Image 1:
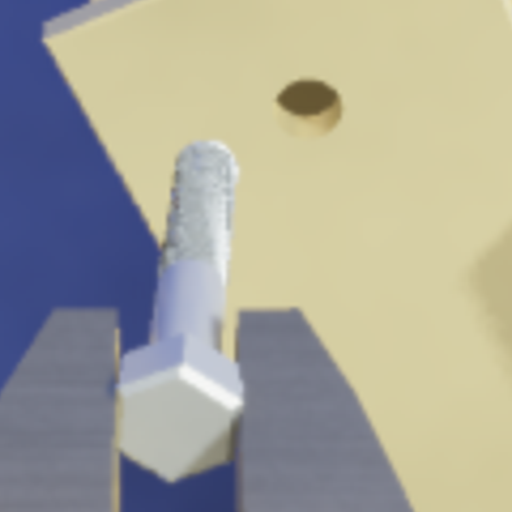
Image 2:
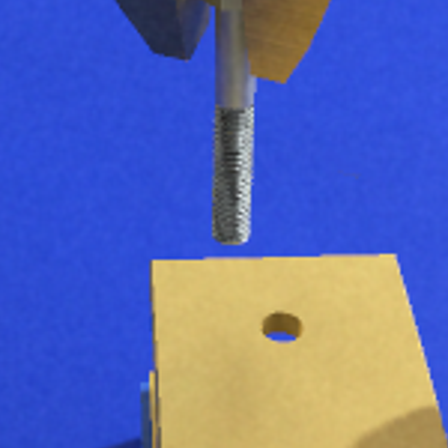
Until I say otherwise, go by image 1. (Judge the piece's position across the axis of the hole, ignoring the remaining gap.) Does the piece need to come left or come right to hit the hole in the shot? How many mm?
Right, 8.4 mm

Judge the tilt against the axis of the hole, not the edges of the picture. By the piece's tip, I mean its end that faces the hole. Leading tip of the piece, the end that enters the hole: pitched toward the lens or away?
Away

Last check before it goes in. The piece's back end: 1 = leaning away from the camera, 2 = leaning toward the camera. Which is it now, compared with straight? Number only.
2

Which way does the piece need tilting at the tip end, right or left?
Left

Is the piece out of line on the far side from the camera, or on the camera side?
On the camera side, 1.9 mm.

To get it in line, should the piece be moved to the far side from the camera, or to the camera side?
To the far side from the camera, 1.9 mm.
